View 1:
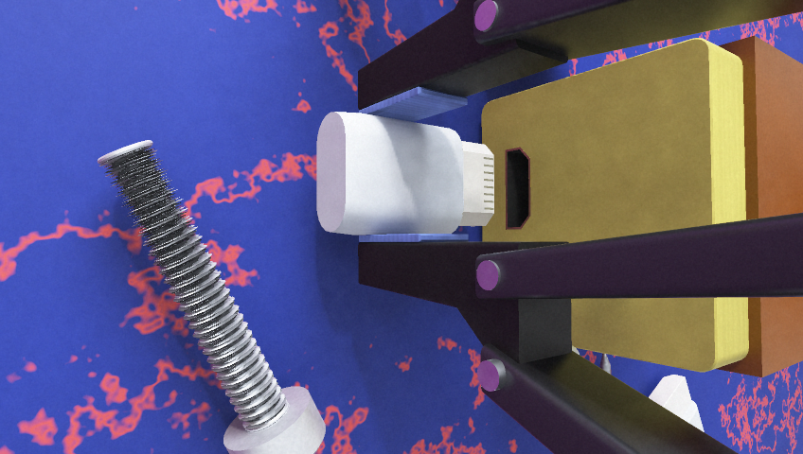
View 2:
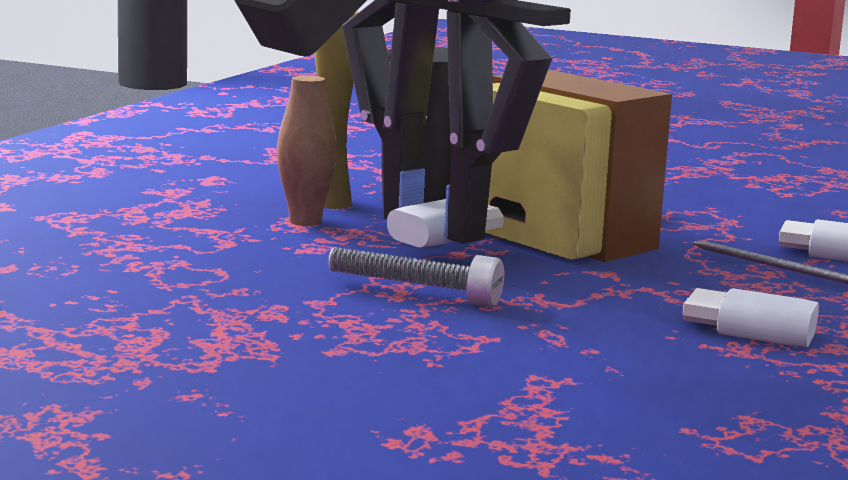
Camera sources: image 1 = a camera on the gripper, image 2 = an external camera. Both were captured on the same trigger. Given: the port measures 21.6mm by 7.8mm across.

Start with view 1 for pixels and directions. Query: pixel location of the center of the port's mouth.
(517, 188)

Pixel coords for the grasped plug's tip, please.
(484, 185)

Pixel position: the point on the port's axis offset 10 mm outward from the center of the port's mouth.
(492, 186)

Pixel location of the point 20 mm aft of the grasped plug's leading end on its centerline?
(425, 180)

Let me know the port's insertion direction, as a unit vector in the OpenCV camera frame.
[0.81, 0.01, 0.59]

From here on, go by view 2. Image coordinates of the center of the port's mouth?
(507, 208)

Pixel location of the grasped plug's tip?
(486, 212)

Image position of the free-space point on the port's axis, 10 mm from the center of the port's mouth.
(491, 211)

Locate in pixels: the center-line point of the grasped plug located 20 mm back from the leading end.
(452, 219)

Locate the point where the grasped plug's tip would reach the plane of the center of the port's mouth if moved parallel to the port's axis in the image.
(507, 208)

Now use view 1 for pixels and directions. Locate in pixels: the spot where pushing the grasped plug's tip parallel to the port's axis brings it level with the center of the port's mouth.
(517, 188)

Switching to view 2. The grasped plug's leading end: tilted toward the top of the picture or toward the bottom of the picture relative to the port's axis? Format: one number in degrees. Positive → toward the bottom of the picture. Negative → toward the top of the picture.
0.2
